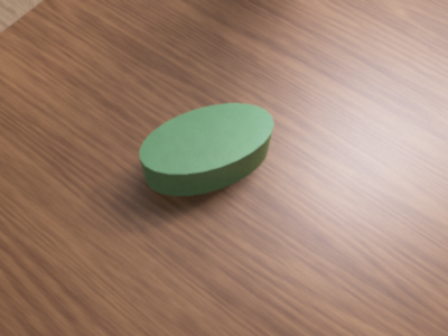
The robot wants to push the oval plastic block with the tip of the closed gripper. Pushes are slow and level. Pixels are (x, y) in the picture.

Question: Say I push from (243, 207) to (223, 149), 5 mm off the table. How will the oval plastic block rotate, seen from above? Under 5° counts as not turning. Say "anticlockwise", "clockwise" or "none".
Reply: anticlockwise
